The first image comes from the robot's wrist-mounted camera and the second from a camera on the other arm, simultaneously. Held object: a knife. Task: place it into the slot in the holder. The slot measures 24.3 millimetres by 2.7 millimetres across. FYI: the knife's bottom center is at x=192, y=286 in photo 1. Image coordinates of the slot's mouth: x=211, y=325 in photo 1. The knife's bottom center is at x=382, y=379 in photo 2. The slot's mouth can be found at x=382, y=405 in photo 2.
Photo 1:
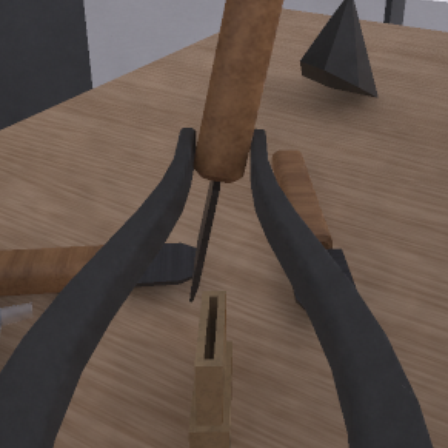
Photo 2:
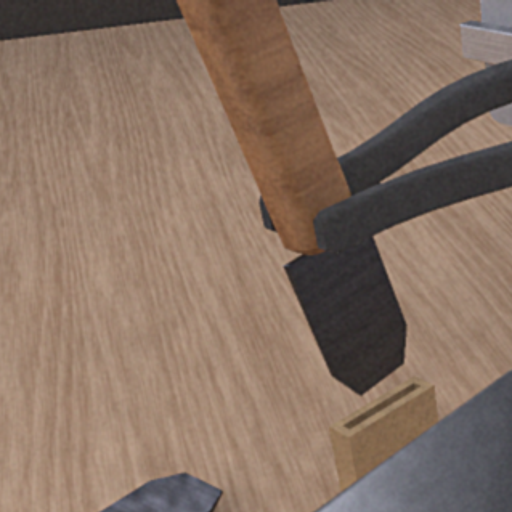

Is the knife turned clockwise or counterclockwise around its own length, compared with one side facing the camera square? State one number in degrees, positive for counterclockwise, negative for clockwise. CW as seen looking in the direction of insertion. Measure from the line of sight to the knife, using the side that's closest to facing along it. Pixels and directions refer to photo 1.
3

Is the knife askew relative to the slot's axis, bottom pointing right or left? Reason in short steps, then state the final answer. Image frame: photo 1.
Bottom at x=192, y=286
50 mm back along its center line: x=228, y=121
If it were straight, that would be at x=187, y=125
The difference has a component of 41.2 px right
At about 3.99 px/mm, that's 41.2 / 3.99 = 10.3 mm
Its rear end leans asin(10.3 / 50) = 12° that way, so its bottom points left
So: Left

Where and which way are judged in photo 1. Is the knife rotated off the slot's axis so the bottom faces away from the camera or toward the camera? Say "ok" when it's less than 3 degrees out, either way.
Toward

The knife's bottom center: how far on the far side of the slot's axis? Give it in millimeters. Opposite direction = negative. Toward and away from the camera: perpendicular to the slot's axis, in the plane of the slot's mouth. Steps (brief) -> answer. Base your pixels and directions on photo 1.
Photo 1: bottom at x=192, y=286, slot at x=211, y=325
Photo 2: bottom at x=382, y=379, slot at x=382, y=405
Let g be the gap along the axis, d the offset away from photo 1's camera, and s the offset to the right in photo 1
s ≈ -5.0 mm
In photo 1 it looks 10.7 mm out along the axis: 0.72 g + 0.69 d + 0.01 s = 10.7
In photo 2 it looks 6.1 mm out along the axis: 0.84 g - 0.37 d + 0.38 s = 6.1
Solving: g = 11.2 mm, d = 3.9 mm
So: 3.9

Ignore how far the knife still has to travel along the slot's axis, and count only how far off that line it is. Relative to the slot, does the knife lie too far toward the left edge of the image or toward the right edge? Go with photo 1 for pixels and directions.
It lies too far toward the left edge.
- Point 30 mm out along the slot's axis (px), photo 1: x=210, y=238
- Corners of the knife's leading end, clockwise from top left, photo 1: x=193, y=271, x=196, y=272, x=192, y=302, x=189, y=301
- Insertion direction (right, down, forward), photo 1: [-0.03, 0.91, 0.41]
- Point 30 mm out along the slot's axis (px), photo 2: x=366, y=295
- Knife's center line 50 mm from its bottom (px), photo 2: x=299, y=178
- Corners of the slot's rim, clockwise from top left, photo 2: x=342, y=425, x=414, y=382, x=421, y=385, x=349, y=429
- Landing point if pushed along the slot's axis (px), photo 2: x=387, y=418
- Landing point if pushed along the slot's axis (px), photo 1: x=193, y=317

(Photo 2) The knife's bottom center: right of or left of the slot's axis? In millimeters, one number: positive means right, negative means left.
0.7
